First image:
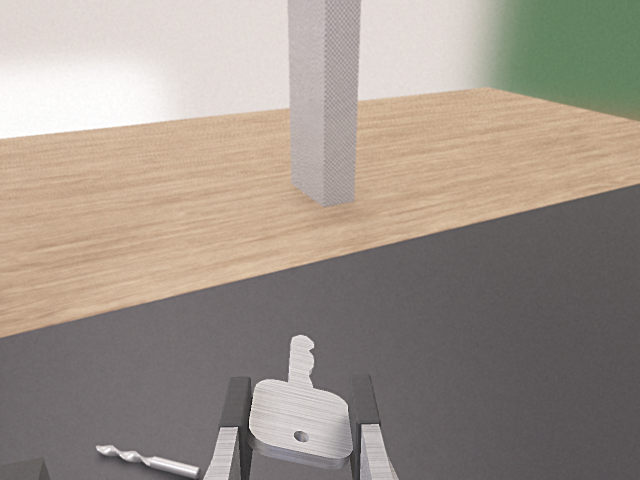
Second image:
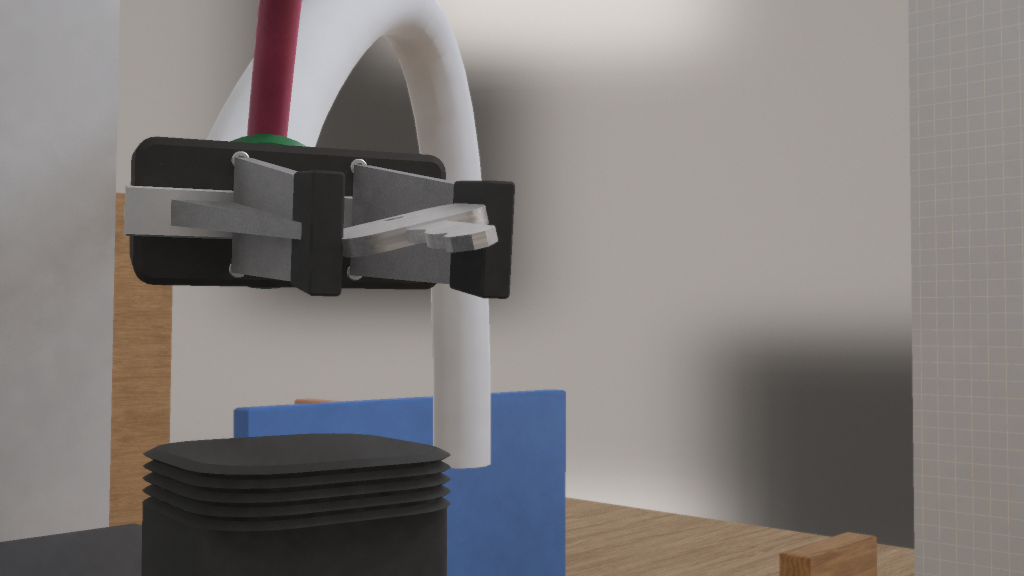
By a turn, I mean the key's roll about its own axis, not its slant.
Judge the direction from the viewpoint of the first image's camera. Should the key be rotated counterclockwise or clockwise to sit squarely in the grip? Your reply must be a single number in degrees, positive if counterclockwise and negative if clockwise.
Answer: 16
